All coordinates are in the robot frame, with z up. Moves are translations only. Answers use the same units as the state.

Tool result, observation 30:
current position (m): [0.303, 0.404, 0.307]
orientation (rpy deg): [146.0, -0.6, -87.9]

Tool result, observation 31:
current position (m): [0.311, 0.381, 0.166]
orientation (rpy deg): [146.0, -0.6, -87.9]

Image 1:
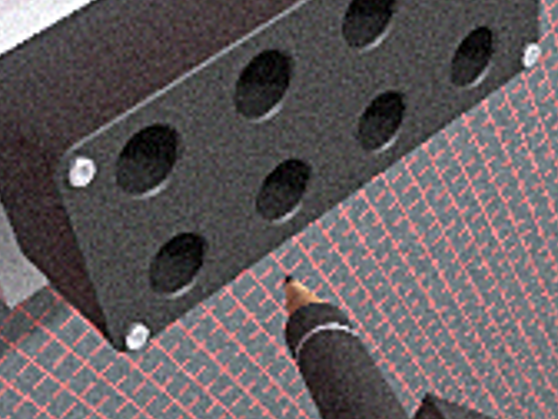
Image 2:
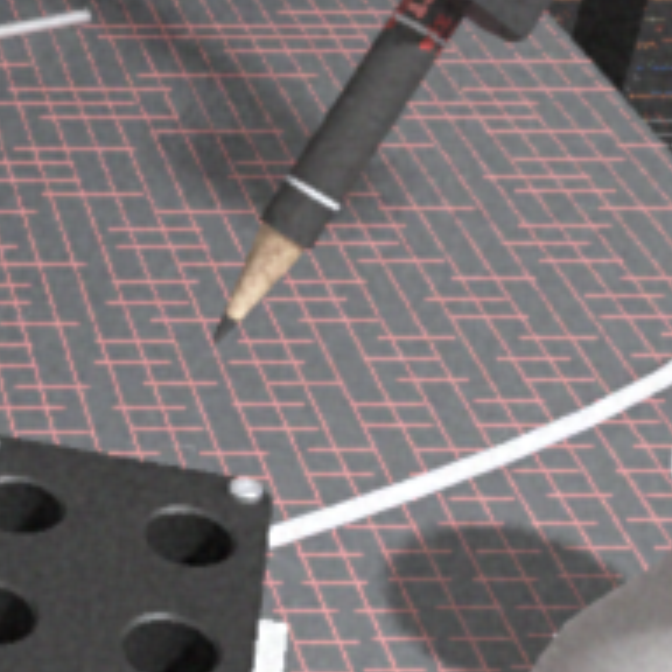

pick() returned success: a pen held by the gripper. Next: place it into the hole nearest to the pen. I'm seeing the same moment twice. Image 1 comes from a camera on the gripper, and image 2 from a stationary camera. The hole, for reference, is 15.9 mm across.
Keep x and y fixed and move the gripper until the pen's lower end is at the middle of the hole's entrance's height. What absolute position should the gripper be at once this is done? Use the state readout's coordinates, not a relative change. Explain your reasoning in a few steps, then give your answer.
Now at [0.311, 0.381, 0.166]
Move by [0.000, 0.000, -0.041]
x: 0.311 + 0.000 = 0.311
y: 0.381 + 0.000 = 0.381
z: 0.166 - 0.041 = 0.125
Answer: [0.311, 0.381, 0.125]
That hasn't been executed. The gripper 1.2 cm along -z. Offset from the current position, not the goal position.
[0.000, 0.000, -0.012]
